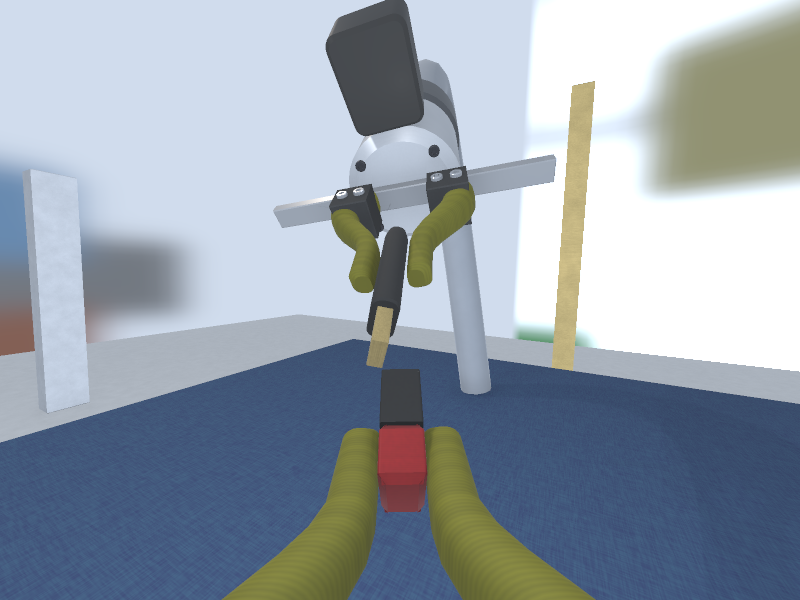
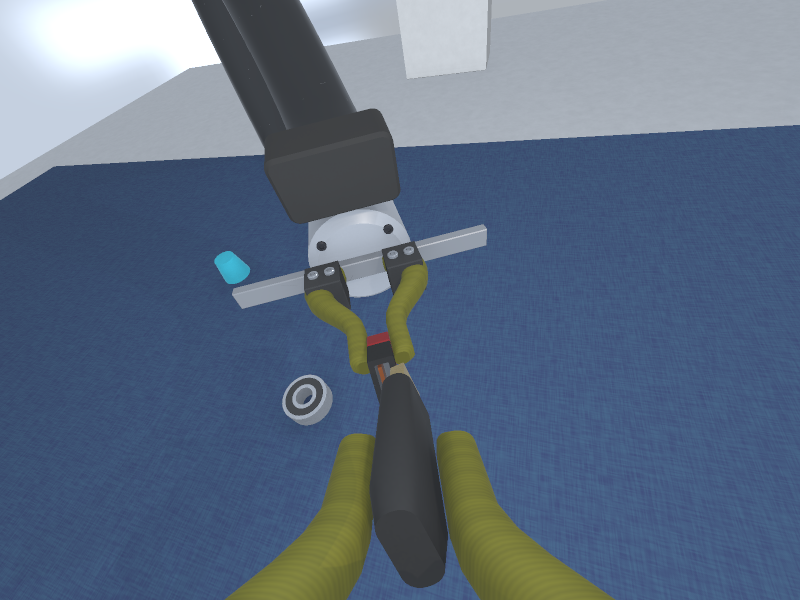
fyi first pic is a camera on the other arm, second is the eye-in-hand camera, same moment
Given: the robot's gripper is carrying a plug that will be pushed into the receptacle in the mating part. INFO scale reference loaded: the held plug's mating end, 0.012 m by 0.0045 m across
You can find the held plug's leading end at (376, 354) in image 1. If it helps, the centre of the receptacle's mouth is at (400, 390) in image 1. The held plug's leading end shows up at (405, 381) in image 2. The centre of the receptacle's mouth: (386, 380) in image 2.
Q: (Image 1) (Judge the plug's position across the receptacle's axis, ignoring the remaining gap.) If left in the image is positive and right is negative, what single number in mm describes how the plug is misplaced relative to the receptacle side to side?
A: +6 mm
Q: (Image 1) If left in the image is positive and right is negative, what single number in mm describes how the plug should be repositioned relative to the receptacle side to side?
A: -6 mm
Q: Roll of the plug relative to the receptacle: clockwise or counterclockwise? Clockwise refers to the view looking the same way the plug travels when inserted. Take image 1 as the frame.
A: Counterclockwise
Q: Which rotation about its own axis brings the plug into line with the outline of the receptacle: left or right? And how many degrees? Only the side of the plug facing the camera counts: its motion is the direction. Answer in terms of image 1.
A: Left, 12 deg
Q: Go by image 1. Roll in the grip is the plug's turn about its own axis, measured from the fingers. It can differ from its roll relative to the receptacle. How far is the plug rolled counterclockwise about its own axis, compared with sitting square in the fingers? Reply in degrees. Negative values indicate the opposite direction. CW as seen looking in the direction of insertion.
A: 23
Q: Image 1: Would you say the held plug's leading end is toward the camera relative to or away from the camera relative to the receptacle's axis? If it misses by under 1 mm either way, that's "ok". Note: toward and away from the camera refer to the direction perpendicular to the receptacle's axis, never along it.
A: Toward
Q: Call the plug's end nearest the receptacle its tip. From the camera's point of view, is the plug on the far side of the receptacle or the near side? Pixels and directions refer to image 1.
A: The near side
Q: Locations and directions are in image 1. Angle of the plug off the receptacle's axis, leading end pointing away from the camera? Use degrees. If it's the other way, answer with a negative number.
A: 5
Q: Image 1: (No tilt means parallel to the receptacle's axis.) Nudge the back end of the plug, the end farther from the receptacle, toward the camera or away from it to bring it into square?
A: Away from it
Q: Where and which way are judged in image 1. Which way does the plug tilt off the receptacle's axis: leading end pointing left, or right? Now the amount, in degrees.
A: Left, 5 deg
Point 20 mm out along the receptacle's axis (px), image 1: (399, 332)
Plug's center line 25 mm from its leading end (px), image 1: (387, 290)
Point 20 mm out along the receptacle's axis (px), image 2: (390, 416)
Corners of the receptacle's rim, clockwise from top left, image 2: (374, 366), (388, 362), (397, 394), (383, 398)
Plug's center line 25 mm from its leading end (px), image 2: (406, 431)
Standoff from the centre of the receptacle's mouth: 0.9 cm
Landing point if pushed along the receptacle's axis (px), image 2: (401, 367)
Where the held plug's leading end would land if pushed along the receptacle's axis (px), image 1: (375, 383)
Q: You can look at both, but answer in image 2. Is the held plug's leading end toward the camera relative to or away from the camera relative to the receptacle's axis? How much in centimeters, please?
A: Toward, 0.3 cm
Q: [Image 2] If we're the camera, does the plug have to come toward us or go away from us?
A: away from us
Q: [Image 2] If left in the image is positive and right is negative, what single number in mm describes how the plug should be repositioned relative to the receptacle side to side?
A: +6 mm
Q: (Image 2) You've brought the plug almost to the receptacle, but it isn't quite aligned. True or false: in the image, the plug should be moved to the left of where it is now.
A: True
